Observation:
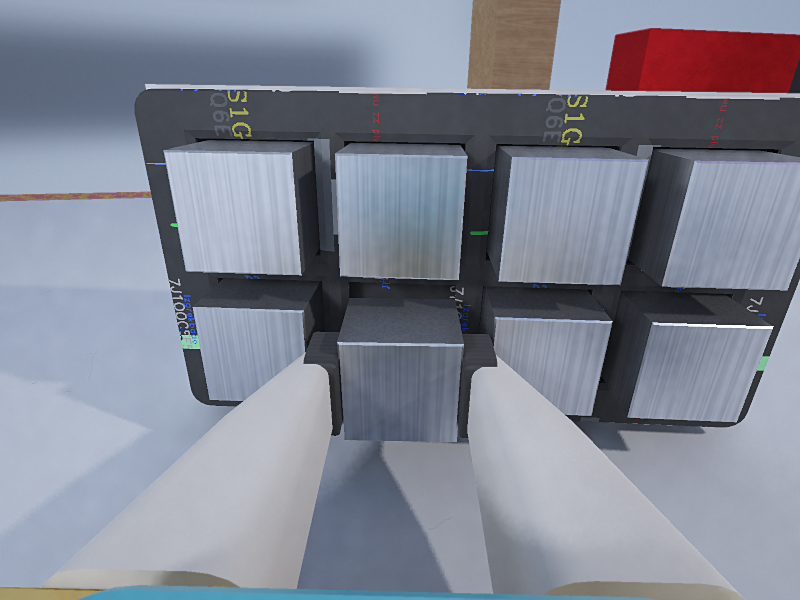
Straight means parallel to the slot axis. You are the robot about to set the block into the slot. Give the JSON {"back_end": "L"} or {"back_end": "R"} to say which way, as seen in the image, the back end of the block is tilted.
{"back_end": "R"}
